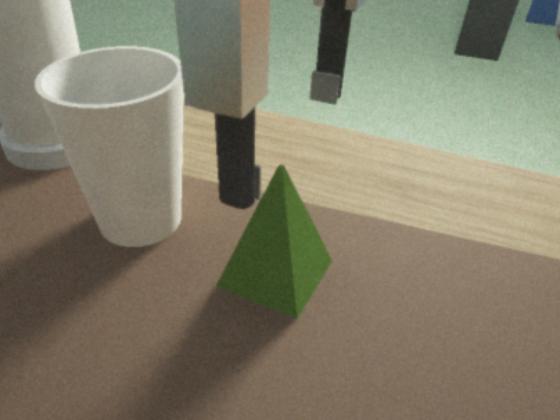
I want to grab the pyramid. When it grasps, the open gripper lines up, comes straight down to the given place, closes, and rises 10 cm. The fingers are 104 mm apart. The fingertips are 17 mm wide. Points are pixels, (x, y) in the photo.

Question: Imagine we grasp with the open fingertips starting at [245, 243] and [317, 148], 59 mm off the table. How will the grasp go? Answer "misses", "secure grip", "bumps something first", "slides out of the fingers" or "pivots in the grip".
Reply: secure grip
